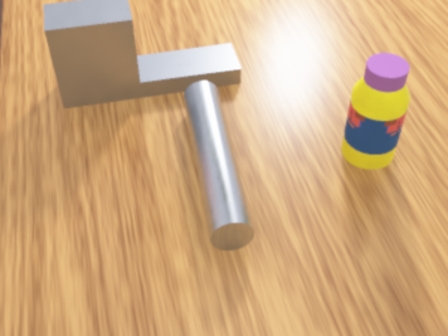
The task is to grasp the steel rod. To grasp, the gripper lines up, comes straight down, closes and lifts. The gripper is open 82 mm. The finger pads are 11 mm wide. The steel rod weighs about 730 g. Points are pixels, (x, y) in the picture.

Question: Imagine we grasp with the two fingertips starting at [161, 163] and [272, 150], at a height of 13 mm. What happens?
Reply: It's held firmly, and lifts cleanly.
